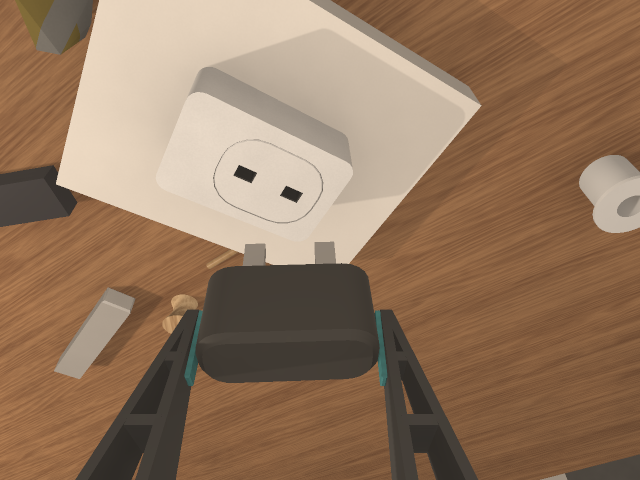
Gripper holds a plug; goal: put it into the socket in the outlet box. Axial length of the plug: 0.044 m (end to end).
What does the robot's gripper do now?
Turn the plug 30 degrees clockwise, as seen from its back end. Shift the plug 9 mm left and 15 mm away from the camera. Then slide it straight in.
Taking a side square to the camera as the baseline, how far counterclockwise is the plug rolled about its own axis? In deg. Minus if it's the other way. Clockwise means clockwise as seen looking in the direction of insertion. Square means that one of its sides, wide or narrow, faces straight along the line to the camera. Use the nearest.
3
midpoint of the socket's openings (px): (268, 184)
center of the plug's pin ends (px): (290, 246)
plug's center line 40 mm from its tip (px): (288, 350)
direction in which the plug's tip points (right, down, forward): [-0.04, -0.66, 0.75]
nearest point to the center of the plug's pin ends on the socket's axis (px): (260, 277)
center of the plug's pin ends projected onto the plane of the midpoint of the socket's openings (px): (292, 156)
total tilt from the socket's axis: 0 degrees
